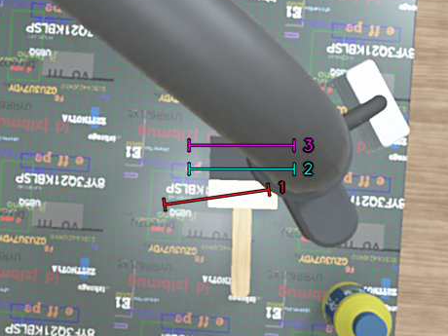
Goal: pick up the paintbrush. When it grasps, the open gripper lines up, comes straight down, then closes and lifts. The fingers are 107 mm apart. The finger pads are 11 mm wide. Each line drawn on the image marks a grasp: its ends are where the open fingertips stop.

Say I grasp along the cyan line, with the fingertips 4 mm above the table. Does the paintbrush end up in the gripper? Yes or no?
Yes
